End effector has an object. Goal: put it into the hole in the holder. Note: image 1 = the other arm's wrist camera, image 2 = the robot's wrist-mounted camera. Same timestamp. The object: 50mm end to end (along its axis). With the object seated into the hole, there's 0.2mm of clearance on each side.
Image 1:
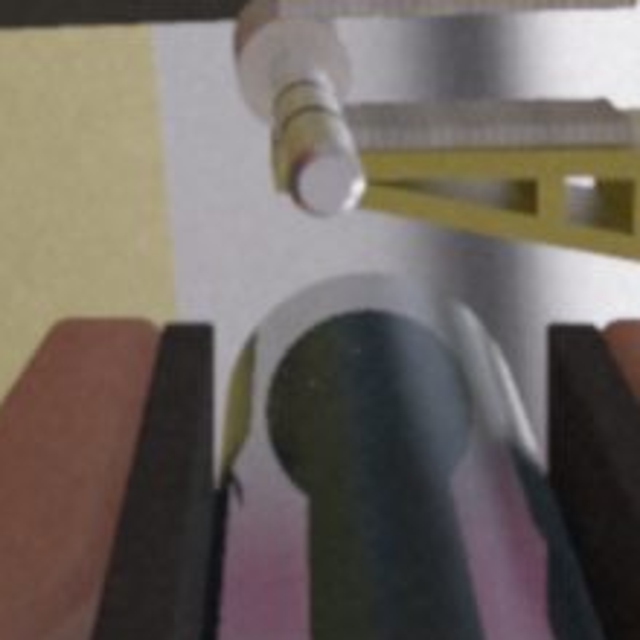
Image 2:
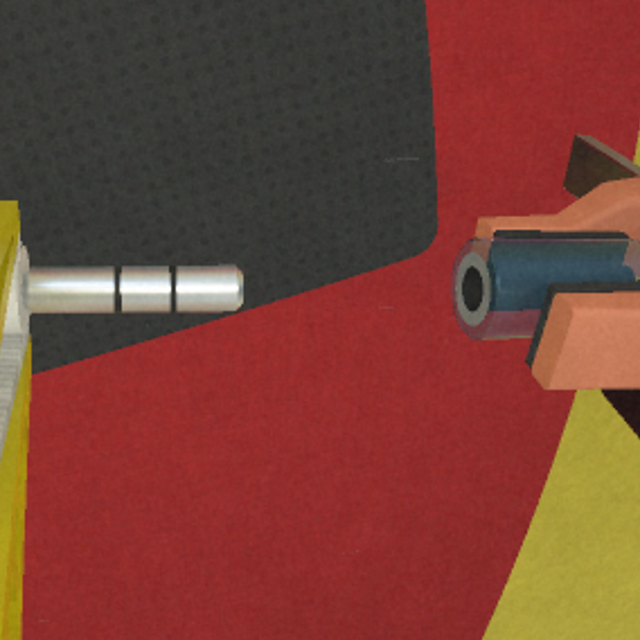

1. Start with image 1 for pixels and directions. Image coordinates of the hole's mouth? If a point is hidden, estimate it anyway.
(369, 413)

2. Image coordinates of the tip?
(326, 184)

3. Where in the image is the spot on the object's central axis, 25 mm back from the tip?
(298, 89)

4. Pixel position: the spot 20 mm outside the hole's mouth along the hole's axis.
(350, 259)

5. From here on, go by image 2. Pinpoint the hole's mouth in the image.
(472, 289)

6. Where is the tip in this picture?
(241, 288)

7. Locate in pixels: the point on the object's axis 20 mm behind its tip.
(96, 289)

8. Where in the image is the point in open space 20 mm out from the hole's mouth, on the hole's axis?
(349, 291)

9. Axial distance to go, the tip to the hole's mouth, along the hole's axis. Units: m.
0.035 m

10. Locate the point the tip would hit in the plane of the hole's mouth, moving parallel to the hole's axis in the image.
(469, 284)

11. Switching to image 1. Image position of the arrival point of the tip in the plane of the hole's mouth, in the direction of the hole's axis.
(346, 414)

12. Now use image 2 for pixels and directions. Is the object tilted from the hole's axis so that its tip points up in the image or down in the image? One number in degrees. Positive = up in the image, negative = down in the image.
0

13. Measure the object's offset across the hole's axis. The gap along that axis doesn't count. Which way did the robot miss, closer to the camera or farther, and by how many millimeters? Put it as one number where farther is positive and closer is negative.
+1 mm

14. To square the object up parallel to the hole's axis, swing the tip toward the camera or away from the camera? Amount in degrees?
5° away

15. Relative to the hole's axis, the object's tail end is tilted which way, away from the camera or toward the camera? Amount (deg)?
5° away

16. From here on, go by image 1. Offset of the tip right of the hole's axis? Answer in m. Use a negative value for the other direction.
-0.001

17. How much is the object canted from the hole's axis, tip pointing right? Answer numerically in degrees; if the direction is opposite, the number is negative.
+4

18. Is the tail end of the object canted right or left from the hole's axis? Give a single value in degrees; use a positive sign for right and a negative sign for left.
-4
